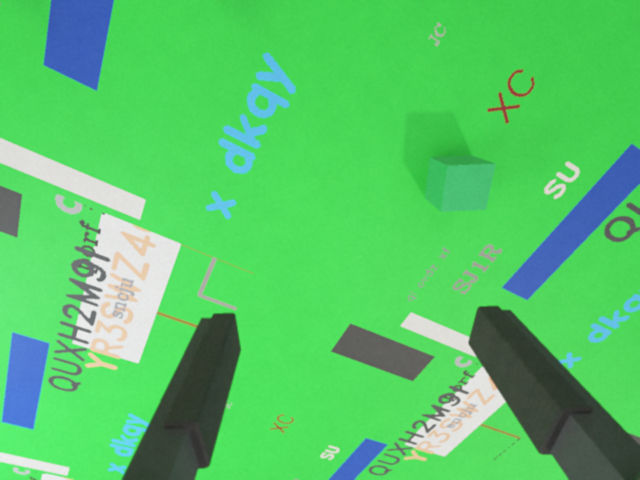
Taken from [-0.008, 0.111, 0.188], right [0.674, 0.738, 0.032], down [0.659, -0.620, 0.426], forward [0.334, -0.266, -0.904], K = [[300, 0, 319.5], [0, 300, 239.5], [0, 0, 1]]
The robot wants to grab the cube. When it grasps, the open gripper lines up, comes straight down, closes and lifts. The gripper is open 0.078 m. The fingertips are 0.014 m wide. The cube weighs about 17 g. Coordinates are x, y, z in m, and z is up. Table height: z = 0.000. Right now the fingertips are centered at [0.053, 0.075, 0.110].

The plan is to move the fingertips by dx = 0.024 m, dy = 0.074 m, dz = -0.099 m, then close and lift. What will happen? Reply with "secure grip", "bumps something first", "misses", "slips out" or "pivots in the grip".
secure grip

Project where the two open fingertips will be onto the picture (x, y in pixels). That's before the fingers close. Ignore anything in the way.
[389, 169] and [519, 167]

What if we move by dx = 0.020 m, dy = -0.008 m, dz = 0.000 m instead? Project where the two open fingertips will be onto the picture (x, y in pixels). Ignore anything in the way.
[264, 374] and [478, 367]

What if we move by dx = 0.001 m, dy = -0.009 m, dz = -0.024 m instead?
[237, 303] and [424, 298]
